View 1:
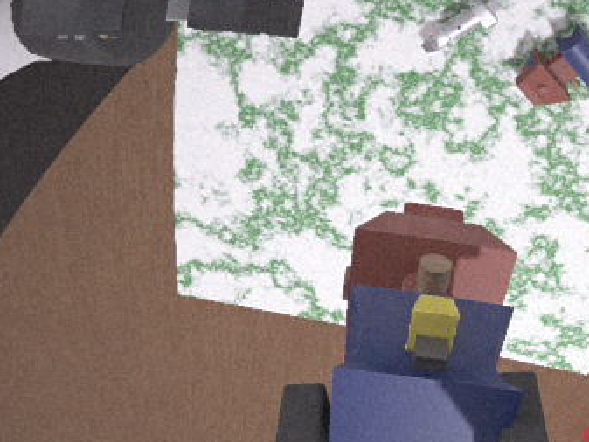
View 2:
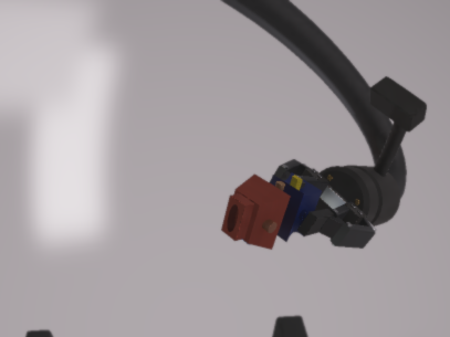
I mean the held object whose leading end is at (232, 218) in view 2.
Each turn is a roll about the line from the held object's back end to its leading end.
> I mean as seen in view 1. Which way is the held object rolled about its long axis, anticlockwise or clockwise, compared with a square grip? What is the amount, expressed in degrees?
12° clockwise
